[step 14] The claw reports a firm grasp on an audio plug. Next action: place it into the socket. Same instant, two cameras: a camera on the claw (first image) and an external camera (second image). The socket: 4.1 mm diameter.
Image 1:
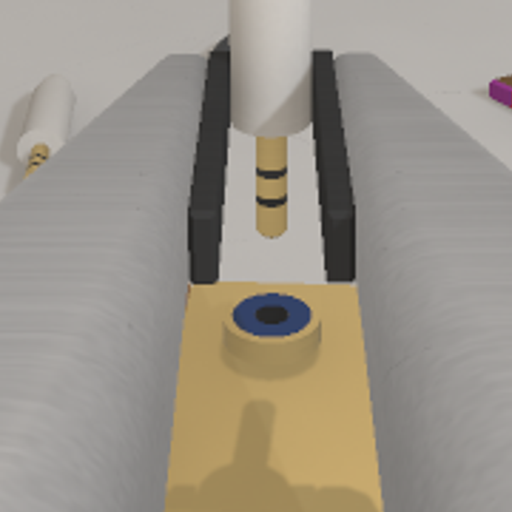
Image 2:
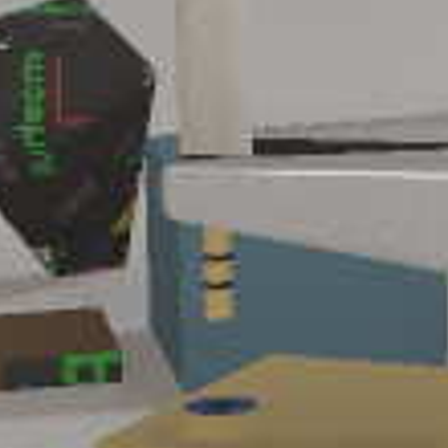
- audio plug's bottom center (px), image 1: [271, 233]
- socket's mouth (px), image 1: [271, 314]
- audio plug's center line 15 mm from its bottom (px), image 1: [270, 112]
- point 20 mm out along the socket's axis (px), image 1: [270, 160]
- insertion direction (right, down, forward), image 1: [0.01, 0.95, 0.33]
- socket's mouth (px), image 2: [220, 405]
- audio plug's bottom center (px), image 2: [219, 320]
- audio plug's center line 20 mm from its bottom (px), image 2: [215, 160]
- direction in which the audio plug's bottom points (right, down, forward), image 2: [0.08, 0.92, 0.39]
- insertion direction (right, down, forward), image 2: [0.08, 0.92, 0.39]
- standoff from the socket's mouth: 10.9 mm
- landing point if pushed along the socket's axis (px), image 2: [221, 405]
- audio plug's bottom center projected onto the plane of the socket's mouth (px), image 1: [272, 315]

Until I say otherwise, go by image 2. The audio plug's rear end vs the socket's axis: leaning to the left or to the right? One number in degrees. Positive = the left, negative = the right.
0
